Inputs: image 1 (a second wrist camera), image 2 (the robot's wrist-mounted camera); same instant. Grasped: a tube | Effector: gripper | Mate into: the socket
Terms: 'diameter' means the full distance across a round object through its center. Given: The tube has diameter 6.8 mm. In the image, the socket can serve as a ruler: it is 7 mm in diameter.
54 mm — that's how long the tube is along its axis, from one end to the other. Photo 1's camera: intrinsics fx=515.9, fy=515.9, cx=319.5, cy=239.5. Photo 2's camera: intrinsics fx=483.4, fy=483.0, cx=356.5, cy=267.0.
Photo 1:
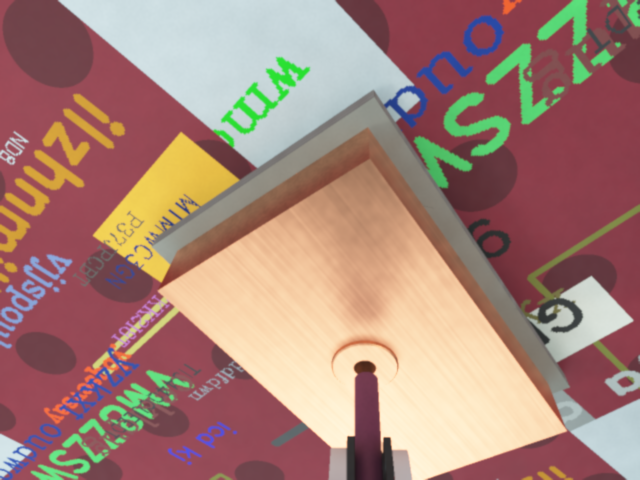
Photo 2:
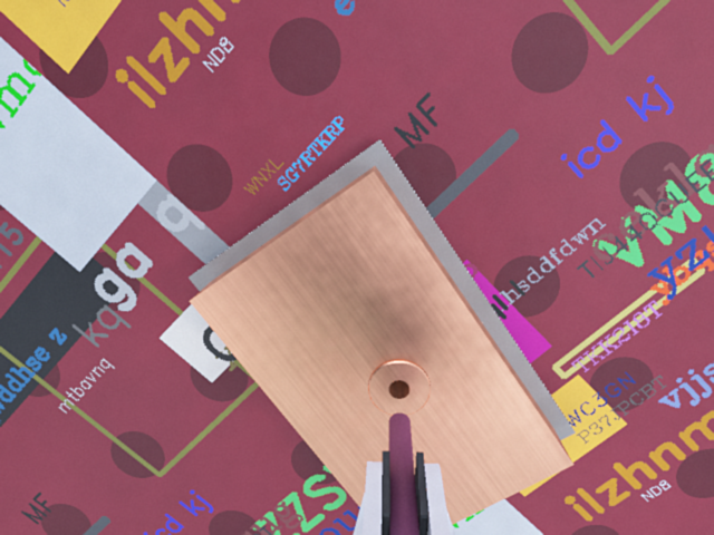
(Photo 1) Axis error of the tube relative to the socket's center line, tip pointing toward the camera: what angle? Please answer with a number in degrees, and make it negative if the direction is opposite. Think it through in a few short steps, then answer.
Tip at (366, 380)
20 mm back along its center line: (367, 441)
If it were straight, that would be at (367, 441)
The difference has a component of 0.0 px toward the camera
At about 2.43 px/mm, that's 0.0 / 2.43 = 0.0 mm
Its rear end leans asin(0.0 / 20) = 0° that way
Final answer: 0
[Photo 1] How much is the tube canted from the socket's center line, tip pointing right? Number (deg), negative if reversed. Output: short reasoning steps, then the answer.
Tip at (366, 380)
20 mm back along its center line: (367, 441)
If it were straight, that would be at (367, 441)
The difference has a component of 0.0 px right
At about 3.95 px/mm, that's 0.0 / 3.95 = 0.0 mm
Its rear end leans asin(0.0 / 20) = 0° that way
Final answer: 0
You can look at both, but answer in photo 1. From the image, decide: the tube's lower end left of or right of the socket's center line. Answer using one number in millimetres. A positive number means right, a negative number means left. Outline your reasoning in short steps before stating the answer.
Tip at (366, 380), socket at (364, 368)
Gap along the axis ≈ 9.7 mm
Pushed straight in, it lands at (365, 355)
Its miss has a component of 1.0 px right
Scale that way ≈ 3.29 px/mm
Offset = 1.0 / 3.29 = 0.3 mm
Final answer: 0.3
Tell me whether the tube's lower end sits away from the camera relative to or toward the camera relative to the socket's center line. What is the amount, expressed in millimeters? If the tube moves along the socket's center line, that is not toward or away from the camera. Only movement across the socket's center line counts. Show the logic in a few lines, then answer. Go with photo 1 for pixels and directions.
Photo 1: tip at (366, 380), socket at (364, 368)
Photo 2: tip at (399, 422), socket at (399, 389)
Let g be the gap along the axis, d the offset away from photo 1's camera, and s the offset to the right in photo 1
s ≈ 0.3 mm
In photo 1 it looks 3.3 mm out along the axis: 0.74 g + 0.67 d = 3.3
In photo 2 it looks 9.9 mm out along the axis: 0.51 g - 0.86 d - 0.02 s = 9.9
Solving: g = 9.7 mm, d = -5.8 mm
Final answer: Toward, 5.8 mm
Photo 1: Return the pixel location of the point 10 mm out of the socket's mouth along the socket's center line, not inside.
(365, 394)
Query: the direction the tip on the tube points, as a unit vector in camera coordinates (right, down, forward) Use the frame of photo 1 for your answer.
[0.05, -0.55, 0.83]
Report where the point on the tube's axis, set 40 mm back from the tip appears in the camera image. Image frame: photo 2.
(404, 523)
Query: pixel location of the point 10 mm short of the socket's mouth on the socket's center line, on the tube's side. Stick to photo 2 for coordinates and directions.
(400, 406)
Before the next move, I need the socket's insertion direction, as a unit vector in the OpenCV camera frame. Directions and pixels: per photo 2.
[0.06, -0.29, 0.96]
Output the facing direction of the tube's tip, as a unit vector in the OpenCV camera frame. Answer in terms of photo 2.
[0.06, -0.29, 0.96]
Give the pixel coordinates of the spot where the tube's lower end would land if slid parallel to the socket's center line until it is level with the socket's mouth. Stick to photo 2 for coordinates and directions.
(398, 404)
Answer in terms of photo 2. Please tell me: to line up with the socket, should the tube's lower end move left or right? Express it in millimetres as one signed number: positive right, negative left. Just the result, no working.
0.4
